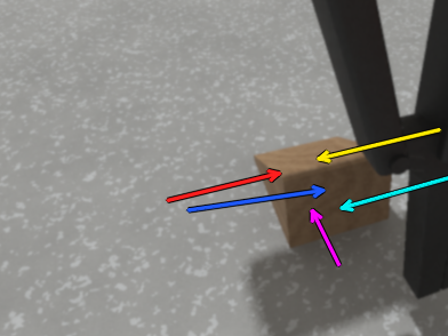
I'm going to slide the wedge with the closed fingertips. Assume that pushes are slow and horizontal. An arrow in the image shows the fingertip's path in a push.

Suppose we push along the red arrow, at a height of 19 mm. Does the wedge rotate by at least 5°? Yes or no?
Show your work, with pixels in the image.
The push goes from (168, 200) to (278, 173).
In the image, it goes mostly right.
The center of mass is at (322, 178). Projected to the push's height, it's at (321, 162).
The push's line passes through the center of mass.
Pushing right, through the center of mass, slides it with almost no turn.
Answer: No
